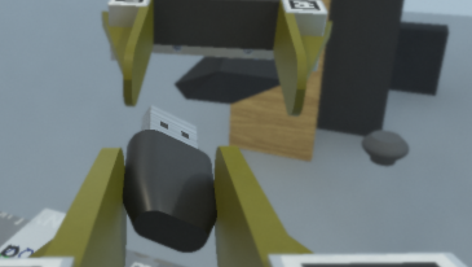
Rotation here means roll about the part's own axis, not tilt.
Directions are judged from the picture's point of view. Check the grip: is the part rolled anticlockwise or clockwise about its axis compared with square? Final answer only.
Clockwise
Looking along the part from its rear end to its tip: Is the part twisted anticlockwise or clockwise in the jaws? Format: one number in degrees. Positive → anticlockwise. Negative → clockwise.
-31
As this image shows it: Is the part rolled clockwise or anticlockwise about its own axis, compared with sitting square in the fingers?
Clockwise
